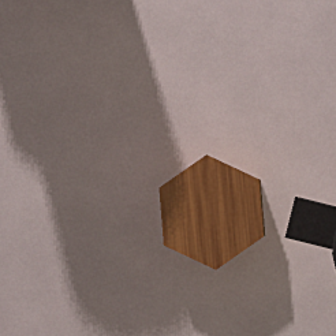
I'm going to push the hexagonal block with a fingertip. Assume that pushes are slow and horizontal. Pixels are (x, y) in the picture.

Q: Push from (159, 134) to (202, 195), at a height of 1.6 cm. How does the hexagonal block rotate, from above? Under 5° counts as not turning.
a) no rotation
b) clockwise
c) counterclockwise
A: a
